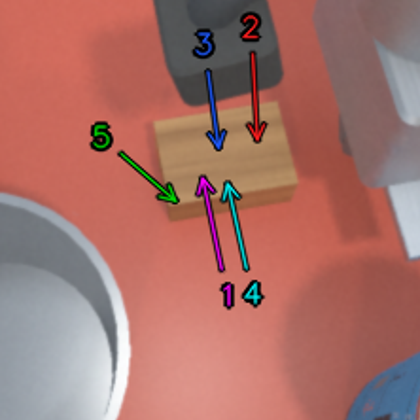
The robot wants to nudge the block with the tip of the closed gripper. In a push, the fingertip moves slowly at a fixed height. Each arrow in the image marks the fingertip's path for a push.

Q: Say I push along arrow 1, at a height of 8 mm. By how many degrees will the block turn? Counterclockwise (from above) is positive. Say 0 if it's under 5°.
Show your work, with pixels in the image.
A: The push goes from (221, 269) to (202, 178).
In the image, it goes mostly up.
The center of mass is at (223, 161). Projected to the push's height, it's at (222, 165).
The push's line passes left of the center of mass.
Pushing up, left of the center of mass, turns it clockwise.
Answer: -27
